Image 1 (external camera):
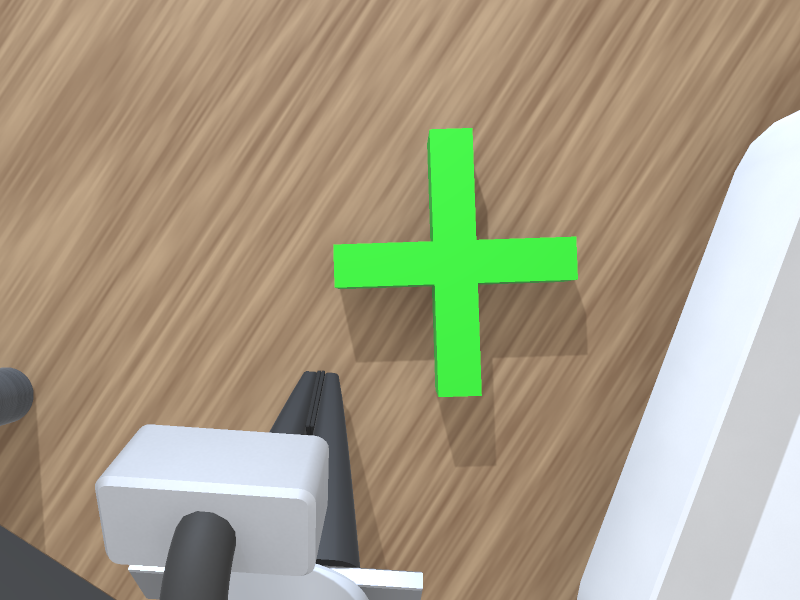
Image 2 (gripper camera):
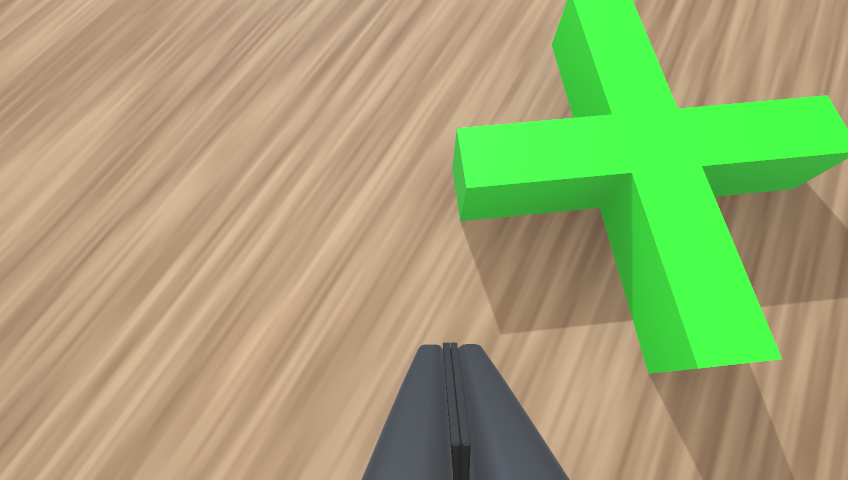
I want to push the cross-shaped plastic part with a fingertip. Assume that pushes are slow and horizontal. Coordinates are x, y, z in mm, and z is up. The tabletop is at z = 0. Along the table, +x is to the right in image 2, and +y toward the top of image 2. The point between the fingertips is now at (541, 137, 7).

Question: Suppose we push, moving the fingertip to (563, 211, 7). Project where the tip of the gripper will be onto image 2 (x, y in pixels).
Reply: (512, 128)

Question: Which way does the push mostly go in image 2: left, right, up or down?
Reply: up

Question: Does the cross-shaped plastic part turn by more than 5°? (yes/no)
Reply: yes
